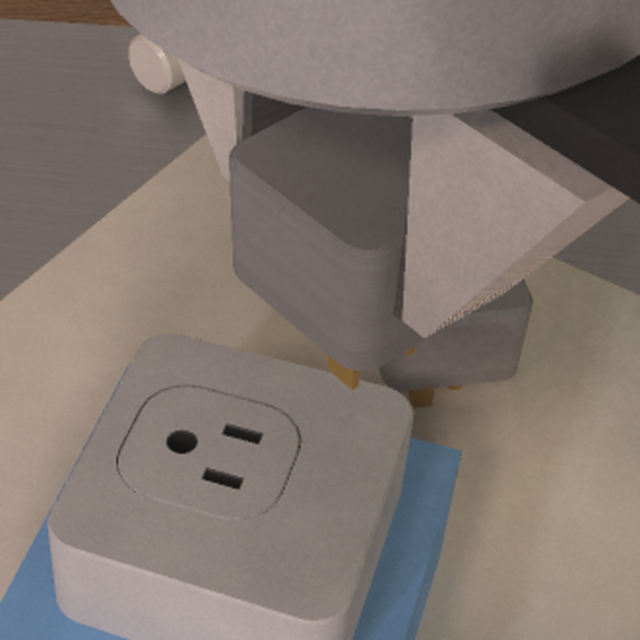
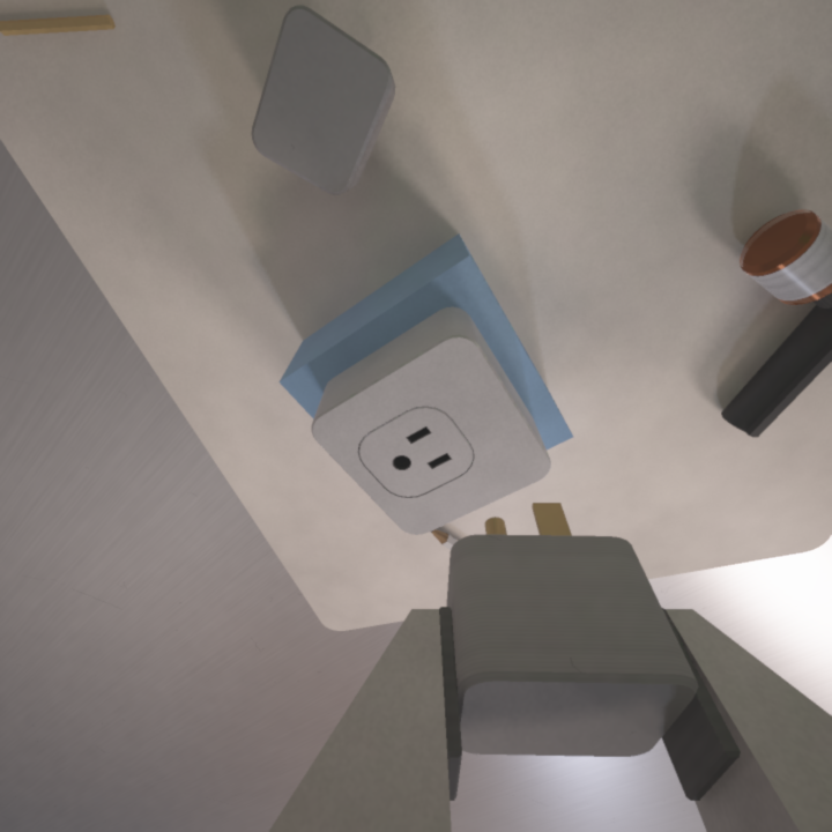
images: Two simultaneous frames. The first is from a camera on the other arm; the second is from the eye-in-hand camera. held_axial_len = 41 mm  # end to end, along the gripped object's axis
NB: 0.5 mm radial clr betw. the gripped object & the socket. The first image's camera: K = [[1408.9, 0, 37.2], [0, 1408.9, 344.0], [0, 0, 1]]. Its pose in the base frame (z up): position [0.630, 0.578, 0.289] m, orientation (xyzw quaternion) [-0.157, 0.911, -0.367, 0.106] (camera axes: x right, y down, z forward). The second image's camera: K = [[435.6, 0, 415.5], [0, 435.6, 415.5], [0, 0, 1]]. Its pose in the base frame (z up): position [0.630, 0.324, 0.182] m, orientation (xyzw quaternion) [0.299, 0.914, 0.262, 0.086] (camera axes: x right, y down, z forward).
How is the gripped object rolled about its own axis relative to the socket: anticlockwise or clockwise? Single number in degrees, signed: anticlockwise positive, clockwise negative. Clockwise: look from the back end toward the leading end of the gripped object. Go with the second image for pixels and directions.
-34
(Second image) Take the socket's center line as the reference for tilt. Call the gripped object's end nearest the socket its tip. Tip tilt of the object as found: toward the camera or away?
As found, the tip is tilted 3° toward the camera.
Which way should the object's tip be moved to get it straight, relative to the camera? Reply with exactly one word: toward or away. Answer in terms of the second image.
away
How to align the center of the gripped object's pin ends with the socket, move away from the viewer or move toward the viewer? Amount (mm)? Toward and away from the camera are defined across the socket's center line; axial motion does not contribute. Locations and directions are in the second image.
Away, 8.7 mm
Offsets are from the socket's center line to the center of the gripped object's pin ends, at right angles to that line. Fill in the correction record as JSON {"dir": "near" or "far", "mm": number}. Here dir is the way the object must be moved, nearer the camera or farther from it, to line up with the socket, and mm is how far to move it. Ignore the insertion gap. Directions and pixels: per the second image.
{"dir": "far", "mm": 8.7}
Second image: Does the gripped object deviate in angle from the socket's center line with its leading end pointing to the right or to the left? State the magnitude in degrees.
Right, 1°
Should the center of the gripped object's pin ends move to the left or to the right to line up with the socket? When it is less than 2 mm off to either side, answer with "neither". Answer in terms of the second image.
Left
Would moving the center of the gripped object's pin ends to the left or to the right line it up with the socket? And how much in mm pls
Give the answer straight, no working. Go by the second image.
Left, 25.9 mm
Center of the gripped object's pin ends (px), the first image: (351, 345)
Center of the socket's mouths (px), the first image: (208, 449)
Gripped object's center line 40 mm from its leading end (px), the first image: (359, 169)
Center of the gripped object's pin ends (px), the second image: (519, 522)
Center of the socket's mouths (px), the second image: (416, 455)
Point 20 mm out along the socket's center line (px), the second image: (416, 496)
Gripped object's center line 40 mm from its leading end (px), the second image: (563, 715)
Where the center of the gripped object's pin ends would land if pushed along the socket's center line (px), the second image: (492, 424)
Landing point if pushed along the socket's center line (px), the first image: (334, 496)
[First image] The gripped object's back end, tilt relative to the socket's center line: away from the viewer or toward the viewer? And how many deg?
Toward, 1°
